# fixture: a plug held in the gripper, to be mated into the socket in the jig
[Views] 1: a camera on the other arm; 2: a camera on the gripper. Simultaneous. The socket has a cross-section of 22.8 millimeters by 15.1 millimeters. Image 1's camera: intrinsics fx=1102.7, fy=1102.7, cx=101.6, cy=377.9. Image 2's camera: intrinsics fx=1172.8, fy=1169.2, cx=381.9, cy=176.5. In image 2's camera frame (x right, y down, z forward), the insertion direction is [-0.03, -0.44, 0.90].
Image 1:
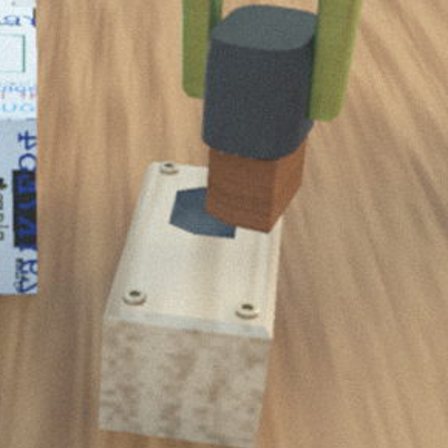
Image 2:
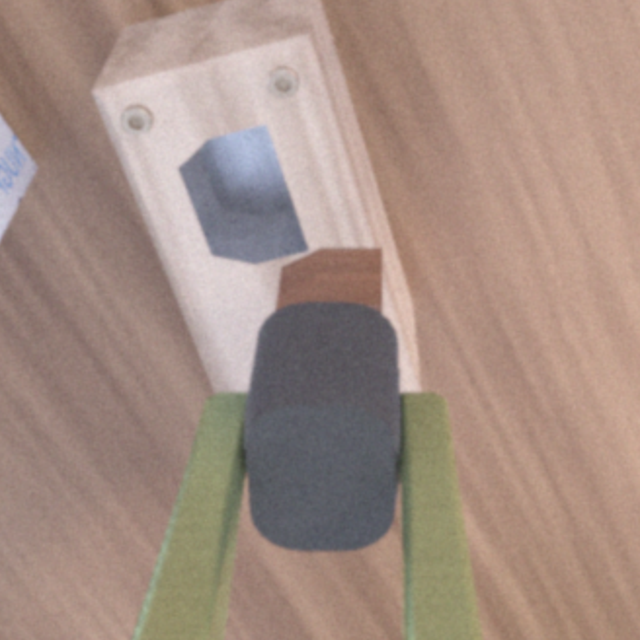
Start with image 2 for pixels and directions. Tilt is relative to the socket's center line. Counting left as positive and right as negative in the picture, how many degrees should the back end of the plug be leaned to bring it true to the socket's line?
-2°
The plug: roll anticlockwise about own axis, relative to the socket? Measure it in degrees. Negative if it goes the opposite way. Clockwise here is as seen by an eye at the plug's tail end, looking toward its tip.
-15
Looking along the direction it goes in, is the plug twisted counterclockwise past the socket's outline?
No.
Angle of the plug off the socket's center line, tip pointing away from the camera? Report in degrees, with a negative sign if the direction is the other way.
-1
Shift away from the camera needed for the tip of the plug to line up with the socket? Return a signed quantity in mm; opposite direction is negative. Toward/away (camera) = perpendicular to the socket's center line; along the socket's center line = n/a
-11.3
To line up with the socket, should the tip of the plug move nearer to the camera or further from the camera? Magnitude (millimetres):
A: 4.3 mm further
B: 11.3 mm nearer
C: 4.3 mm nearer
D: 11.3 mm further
B
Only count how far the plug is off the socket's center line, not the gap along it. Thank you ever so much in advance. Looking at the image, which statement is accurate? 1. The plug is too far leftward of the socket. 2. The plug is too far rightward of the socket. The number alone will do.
2
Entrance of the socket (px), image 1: (205, 210)
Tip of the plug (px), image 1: (251, 202)
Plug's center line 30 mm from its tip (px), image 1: (264, 64)
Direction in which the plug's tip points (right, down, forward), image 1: [0.00, 0.79, 0.61]
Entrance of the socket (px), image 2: (241, 201)
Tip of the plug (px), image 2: (332, 311)
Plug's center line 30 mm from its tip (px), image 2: (324, 441)
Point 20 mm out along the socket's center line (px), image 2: (230, 267)
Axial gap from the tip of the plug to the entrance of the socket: 11.8 mm
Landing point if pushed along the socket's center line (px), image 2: (333, 271)
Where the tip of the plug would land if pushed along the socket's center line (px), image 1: (245, 251)
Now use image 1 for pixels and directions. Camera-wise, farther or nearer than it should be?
Nearer
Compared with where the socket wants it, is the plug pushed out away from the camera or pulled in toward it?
Pulled in
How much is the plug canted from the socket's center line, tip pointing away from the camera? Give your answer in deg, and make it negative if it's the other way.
0
